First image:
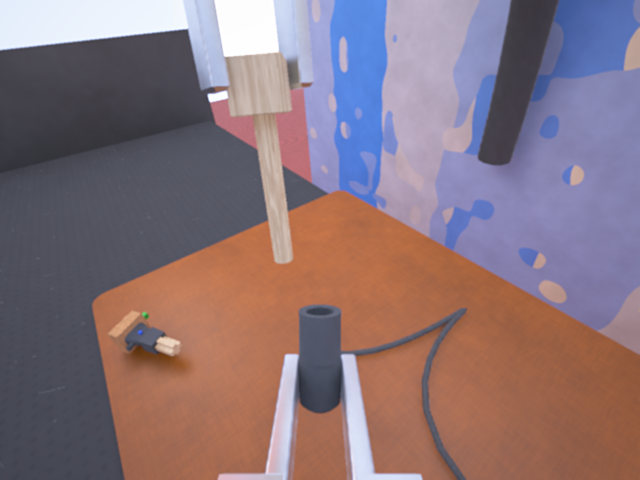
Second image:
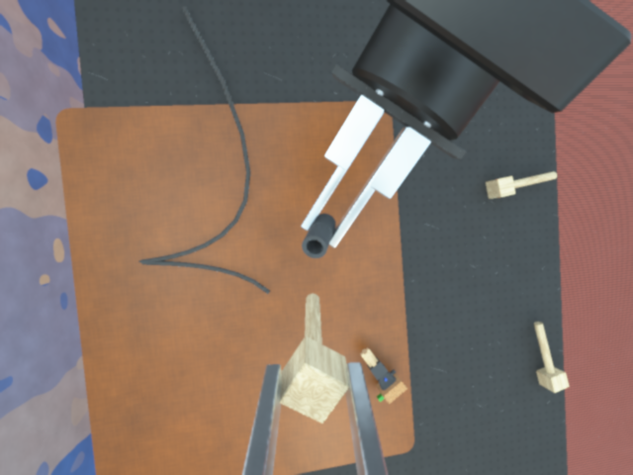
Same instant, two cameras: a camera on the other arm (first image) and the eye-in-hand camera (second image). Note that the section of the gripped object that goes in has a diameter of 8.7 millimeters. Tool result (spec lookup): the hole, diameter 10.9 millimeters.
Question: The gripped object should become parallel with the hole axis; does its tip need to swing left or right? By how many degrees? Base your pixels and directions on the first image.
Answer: Left, 6 degrees
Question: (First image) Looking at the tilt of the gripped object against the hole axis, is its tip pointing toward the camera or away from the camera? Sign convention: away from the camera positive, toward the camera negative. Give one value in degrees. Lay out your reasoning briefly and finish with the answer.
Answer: If it were straight, the gripped object would be seen about 81° from end-on
It's seen about 64° from end-on
Its back end leans 81 - 64 = 17° toward the camera, so its tip points away from the camera
Answer: +17
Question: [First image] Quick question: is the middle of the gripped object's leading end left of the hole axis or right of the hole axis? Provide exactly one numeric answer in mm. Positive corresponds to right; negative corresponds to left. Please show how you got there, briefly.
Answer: Tip at (283, 259), hole at (319, 310)
Gap along the axis ≈ 16.9 mm
Pushed straight in, it lands at (284, 294)
Its miss has a component of 35.3 px left
Scale that way ≈ 2.31 px/mm
Offset = 35.3 / 2.31 = 15.3 mm
Answer: -15.3
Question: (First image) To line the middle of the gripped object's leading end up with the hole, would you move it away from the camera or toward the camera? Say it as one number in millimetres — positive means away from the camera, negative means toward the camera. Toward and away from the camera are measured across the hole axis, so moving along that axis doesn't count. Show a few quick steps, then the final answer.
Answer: The first image: tip at (283, 259), hole at (319, 310)
The second image: tip at (312, 299), hole at (314, 247)
Let g be the gap along the axis, d the offset away from the first image's camera, and s the offset to the right in the first image
s ≈ -15.3 mm
In the first image it looks 23.5 mm out along the axis: 0.95 g + 0.31 d + 0.02 s = 23.5
In the second image it looks 31.3 mm out along the axis: 0.54 g + 0.84 d - 0.08 s = 31.3
Solving: g = 16.9 mm, d = 24.9 mm
Answer: -24.9
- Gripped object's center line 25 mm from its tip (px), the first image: (276, 208)
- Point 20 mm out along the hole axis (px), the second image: (306, 263)
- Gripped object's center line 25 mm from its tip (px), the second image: (312, 319)
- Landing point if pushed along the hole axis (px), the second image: (318, 284)
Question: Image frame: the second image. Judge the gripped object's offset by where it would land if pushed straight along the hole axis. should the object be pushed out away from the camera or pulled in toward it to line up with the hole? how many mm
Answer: pulled in toward the camera, 27.0 mm
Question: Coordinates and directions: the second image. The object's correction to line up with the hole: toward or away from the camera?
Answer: Toward
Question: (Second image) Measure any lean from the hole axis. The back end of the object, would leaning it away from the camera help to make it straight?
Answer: Yes
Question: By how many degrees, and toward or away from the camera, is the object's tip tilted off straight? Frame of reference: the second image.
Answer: 17 degrees, away from the camera.
